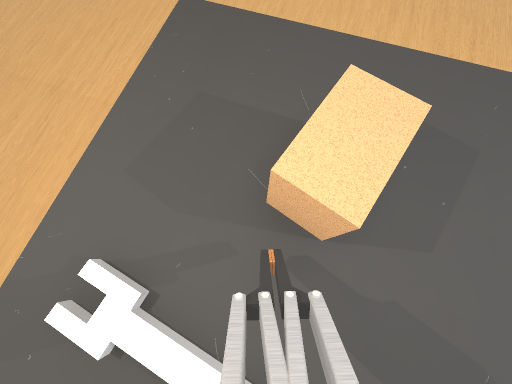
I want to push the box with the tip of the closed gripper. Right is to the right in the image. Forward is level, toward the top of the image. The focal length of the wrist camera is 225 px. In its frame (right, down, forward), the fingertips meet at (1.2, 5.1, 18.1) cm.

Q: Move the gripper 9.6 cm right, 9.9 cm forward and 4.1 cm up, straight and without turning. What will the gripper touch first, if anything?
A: The box

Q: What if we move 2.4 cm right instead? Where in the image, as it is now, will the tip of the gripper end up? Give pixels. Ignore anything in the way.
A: (300, 255)

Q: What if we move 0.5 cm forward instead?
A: (270, 249)

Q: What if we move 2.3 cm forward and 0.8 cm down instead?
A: (269, 228)

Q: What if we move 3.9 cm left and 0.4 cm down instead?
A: (223, 255)
